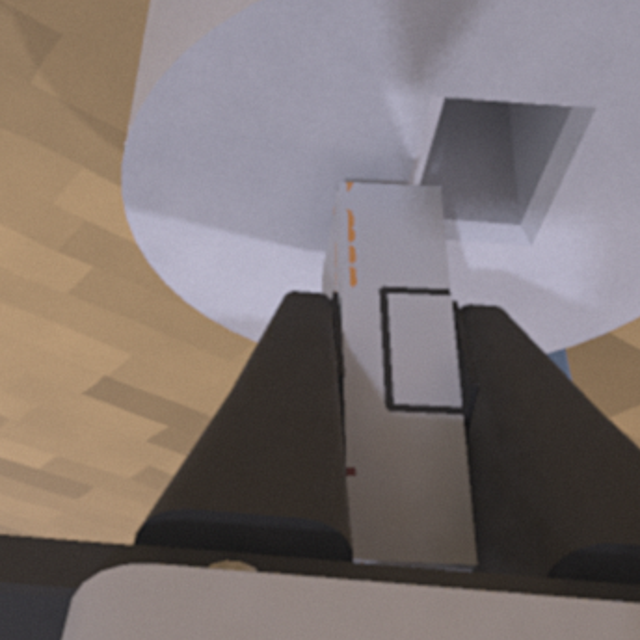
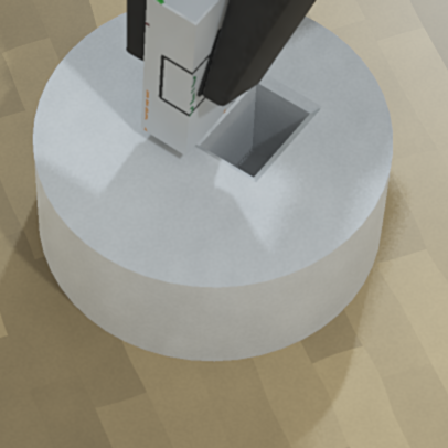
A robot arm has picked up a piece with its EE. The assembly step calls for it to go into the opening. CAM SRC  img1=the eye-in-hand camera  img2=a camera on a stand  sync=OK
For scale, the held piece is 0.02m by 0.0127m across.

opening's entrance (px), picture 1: (486, 177)
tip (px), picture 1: (377, 231)
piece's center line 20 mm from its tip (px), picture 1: (384, 360)
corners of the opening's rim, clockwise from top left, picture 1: (445, 108), (574, 118), (521, 236), (410, 227)
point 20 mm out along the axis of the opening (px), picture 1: (496, 307)
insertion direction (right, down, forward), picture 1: [0.08, -0.85, 0.52]
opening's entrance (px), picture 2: (255, 124)
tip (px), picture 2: (189, 114)
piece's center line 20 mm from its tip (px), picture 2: (193, 62)
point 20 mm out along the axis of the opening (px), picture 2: (258, 71)
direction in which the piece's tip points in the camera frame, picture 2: [0.02, 0.51, 0.86]
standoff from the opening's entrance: 3.2 mm
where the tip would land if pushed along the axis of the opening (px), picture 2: (188, 122)
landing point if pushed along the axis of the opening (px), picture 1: (377, 213)
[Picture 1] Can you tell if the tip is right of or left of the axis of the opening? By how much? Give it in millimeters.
14.2 mm left
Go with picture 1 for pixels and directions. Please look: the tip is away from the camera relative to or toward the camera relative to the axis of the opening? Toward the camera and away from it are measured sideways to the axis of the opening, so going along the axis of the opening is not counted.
away
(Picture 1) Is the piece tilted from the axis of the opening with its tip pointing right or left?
left
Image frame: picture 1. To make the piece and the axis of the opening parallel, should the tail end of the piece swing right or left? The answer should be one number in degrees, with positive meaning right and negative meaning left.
-2.1
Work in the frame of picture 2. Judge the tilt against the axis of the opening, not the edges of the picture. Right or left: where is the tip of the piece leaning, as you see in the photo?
left
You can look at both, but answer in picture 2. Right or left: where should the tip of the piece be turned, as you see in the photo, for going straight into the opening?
right
